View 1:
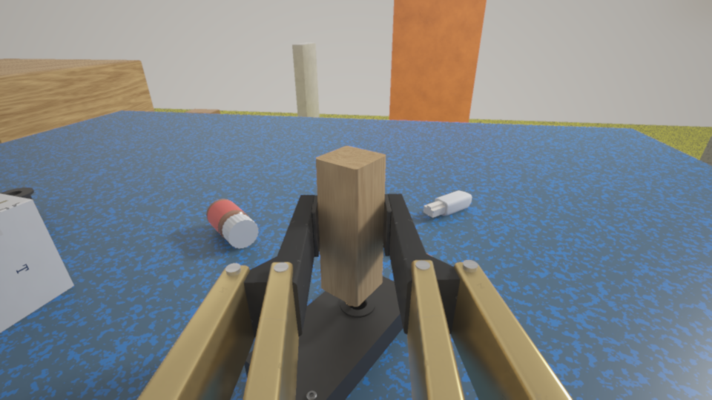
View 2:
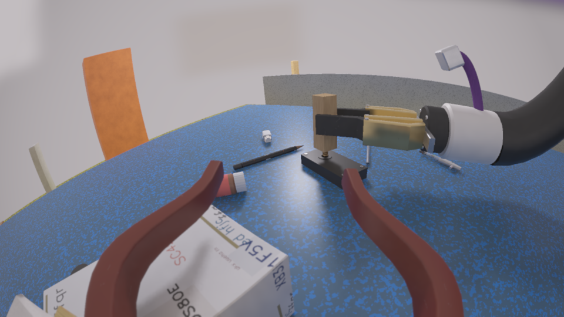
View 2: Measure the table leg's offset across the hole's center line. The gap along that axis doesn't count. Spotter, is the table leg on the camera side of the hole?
Yes

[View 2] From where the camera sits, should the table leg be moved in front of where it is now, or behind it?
behind

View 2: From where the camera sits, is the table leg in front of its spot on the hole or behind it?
in front
